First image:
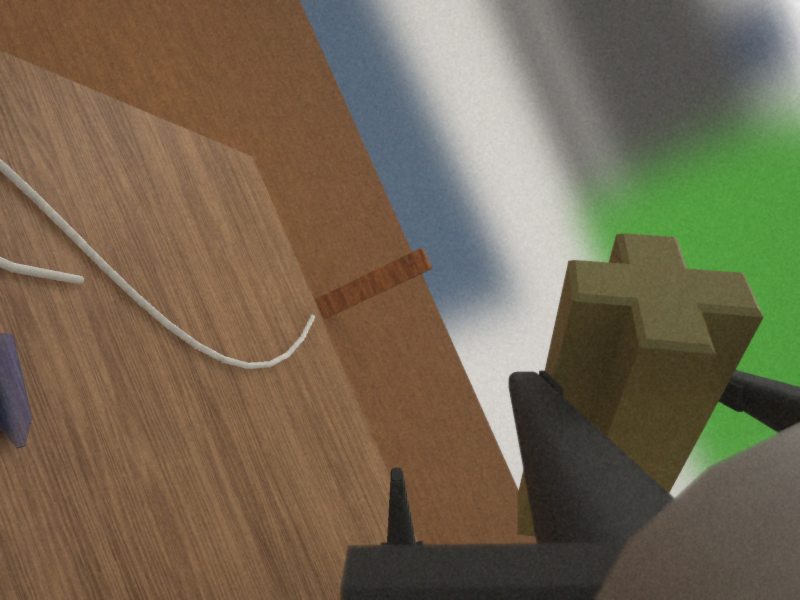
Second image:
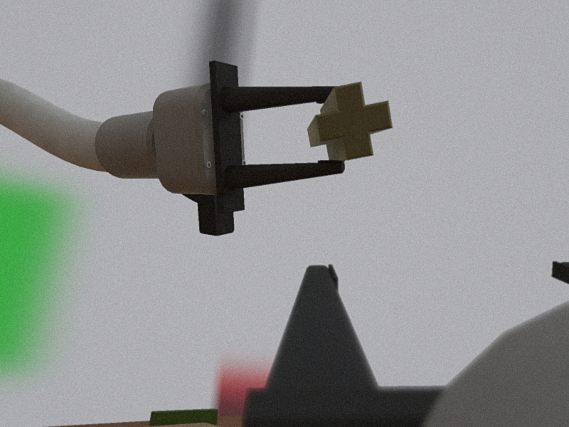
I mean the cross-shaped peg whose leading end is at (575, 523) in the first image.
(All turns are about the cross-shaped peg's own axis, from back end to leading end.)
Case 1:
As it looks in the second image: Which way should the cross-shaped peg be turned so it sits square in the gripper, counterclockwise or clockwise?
clockwise
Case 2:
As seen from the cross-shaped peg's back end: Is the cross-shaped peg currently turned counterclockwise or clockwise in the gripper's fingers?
clockwise
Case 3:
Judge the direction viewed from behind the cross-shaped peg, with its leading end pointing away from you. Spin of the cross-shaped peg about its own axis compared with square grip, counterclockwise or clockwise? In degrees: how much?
clockwise, 9°
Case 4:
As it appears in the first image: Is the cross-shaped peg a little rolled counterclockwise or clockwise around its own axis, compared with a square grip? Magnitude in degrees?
clockwise, 9°
